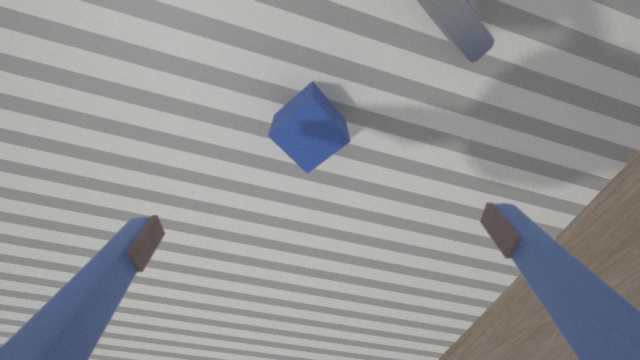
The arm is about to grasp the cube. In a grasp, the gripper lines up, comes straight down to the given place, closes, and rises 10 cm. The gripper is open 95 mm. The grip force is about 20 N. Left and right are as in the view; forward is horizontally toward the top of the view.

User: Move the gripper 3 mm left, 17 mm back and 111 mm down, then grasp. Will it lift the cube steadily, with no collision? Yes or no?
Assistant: Yes
